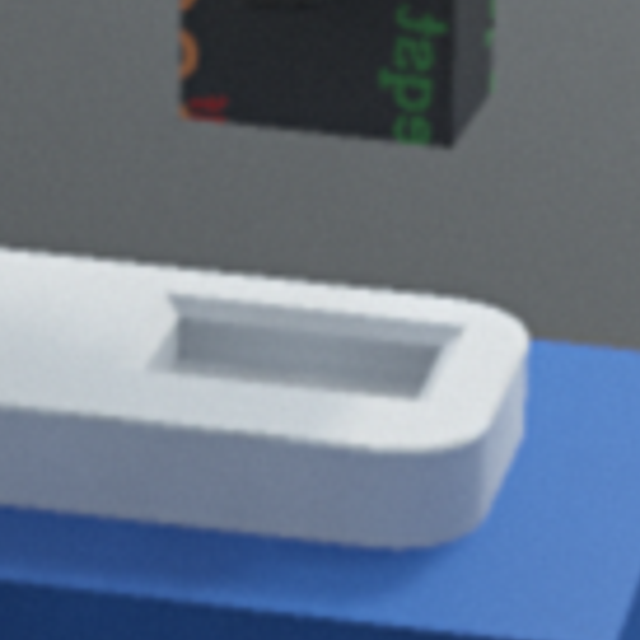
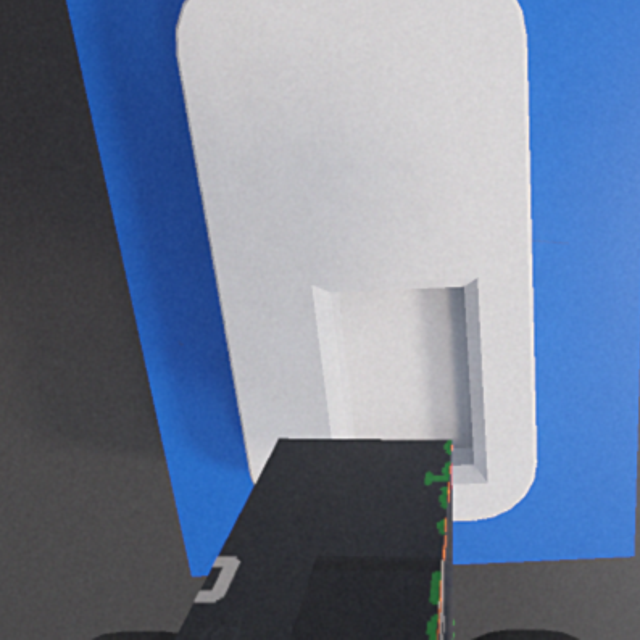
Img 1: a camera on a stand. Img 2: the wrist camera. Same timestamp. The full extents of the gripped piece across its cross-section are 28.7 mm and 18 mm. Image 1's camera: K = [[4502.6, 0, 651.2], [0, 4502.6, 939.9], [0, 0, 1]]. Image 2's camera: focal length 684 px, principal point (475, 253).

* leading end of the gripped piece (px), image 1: (338, 106)
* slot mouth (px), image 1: (292, 345)
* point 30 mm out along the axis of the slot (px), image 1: (298, 75)
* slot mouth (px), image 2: (404, 389)
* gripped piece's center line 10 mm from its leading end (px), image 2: (355, 626)
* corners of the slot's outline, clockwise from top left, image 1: (178, 300), (445, 329), (411, 393), (135, 362)
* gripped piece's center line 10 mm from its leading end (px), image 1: (339, 12)

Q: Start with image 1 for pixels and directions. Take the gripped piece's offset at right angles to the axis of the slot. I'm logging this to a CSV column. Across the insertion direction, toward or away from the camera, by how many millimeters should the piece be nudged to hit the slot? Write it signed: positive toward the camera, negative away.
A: -2.4
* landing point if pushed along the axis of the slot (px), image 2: (396, 416)
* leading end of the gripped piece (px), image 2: (371, 551)
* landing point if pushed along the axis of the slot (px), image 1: (331, 355)
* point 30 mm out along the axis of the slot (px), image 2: (378, 531)
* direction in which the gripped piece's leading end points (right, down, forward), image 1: [-0.04, 0.87, 0.50]

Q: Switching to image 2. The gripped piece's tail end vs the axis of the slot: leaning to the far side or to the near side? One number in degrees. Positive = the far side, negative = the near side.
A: 0

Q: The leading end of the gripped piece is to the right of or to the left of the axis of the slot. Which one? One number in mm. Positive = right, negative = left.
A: -0.4

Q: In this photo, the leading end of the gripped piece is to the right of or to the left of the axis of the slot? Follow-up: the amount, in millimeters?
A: left, 0.4 mm
